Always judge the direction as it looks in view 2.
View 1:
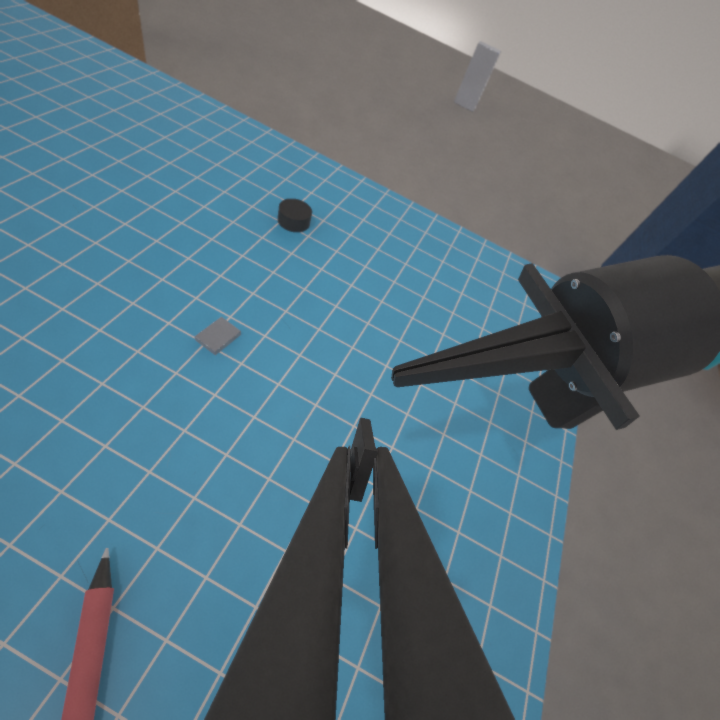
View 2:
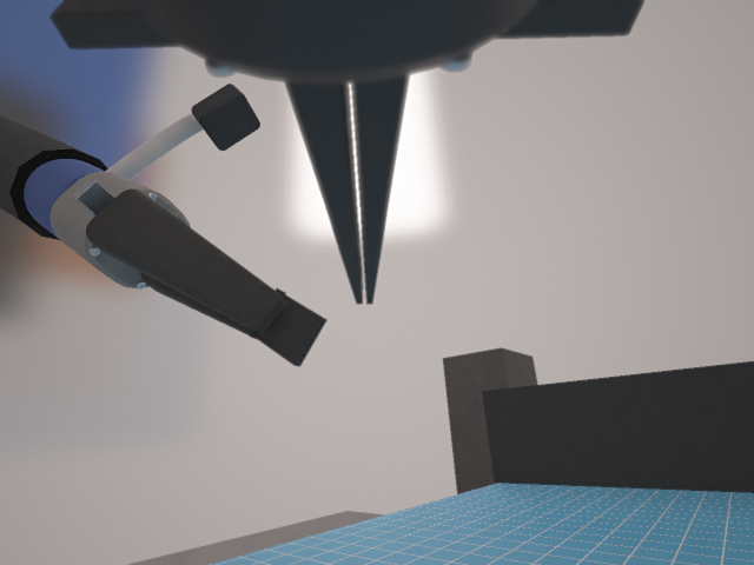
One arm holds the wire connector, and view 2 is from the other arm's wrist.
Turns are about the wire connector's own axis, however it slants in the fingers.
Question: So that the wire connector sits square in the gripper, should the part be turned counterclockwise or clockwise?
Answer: Clockwise
